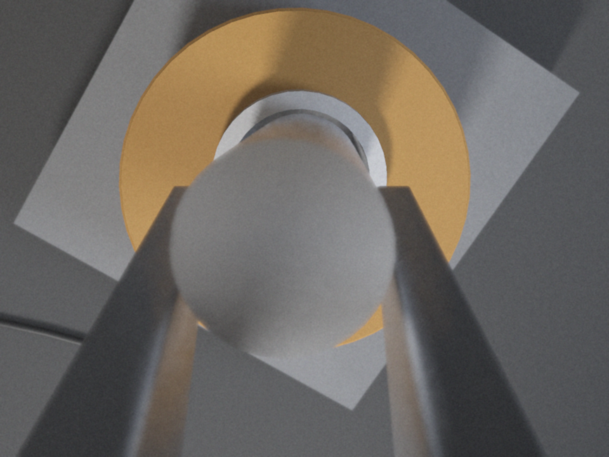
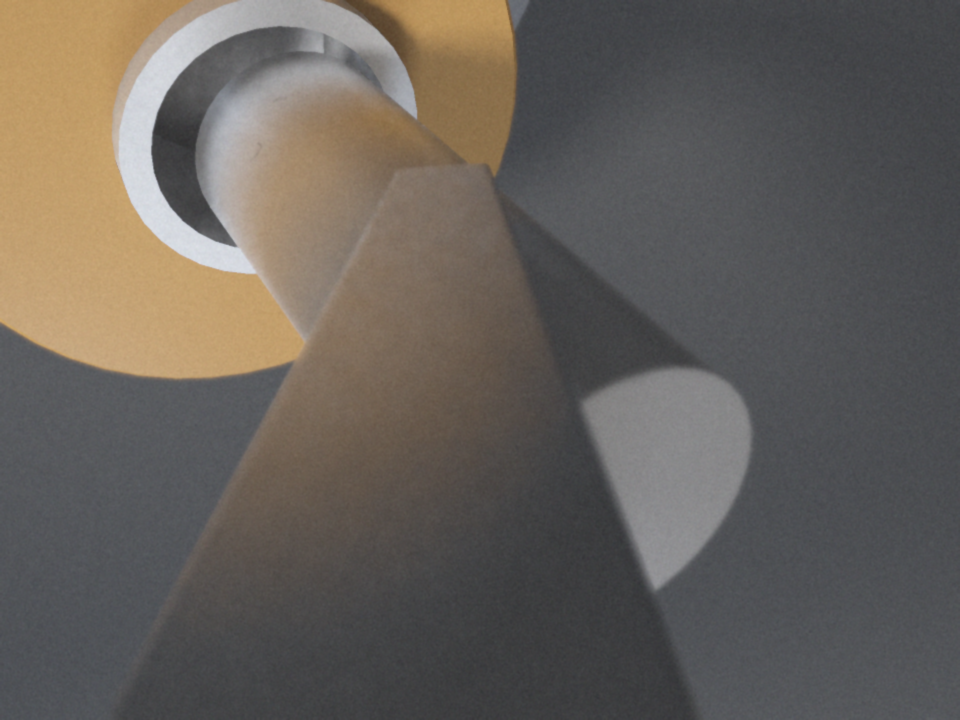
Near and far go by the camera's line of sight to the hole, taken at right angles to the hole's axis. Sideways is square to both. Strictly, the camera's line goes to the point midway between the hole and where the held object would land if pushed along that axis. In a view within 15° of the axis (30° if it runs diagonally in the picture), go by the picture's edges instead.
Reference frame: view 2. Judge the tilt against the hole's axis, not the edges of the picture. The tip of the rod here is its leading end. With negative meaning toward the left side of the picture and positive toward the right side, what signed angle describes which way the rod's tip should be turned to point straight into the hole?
+5°

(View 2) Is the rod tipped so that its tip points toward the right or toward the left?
Its tip points toward the left.

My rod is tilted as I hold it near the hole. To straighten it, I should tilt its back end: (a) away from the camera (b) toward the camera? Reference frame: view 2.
a

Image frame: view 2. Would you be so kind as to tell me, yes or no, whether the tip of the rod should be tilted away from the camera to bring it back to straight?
No

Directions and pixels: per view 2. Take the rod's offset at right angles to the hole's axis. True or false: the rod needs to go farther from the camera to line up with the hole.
False

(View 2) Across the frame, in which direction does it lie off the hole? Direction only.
right
